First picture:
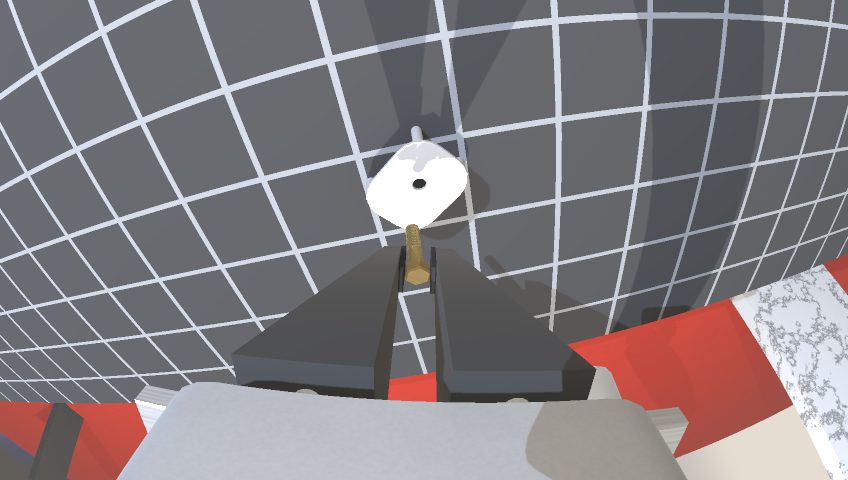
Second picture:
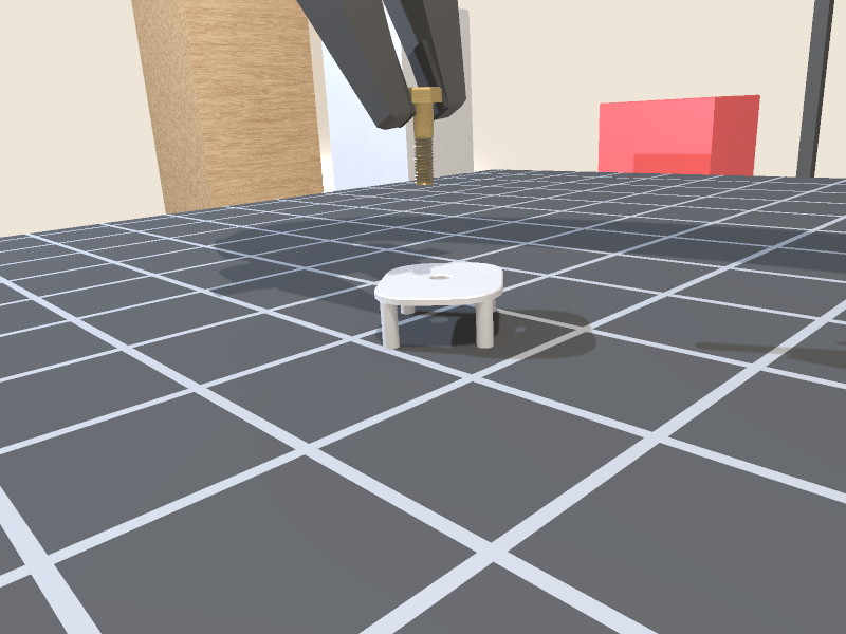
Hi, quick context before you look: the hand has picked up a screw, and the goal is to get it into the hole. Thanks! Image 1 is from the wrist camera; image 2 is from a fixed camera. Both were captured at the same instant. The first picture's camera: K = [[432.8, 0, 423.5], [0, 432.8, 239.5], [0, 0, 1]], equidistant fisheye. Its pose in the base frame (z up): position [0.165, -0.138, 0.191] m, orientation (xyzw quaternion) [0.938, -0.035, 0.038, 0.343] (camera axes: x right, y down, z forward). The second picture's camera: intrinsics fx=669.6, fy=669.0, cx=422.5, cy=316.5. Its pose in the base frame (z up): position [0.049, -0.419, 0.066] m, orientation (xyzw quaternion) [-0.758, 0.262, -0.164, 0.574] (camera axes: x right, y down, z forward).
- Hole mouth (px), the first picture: (419, 184)
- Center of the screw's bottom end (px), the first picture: (412, 228)
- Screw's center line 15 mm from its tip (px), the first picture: (415, 253)
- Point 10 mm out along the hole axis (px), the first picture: (421, 196)
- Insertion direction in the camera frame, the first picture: [-0.10, -0.64, 0.76]
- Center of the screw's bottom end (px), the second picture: (424, 183)
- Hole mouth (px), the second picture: (440, 276)
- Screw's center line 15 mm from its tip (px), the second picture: (423, 132)
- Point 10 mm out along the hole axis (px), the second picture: (439, 246)
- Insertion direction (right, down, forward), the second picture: [0.05, 0.96, 0.29]
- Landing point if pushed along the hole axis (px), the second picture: (429, 281)
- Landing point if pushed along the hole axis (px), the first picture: (407, 189)
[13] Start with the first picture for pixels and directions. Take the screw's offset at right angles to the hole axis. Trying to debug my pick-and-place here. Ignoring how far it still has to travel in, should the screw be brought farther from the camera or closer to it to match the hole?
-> Closer
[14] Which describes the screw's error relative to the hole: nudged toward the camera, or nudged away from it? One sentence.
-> It's nudged away from the camera.
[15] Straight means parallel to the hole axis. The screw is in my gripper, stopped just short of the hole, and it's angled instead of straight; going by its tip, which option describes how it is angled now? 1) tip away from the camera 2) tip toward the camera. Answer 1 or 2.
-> 2
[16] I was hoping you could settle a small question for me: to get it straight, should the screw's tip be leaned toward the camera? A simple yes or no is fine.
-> No
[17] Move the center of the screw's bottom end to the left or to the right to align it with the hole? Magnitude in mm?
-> Right, 6 mm
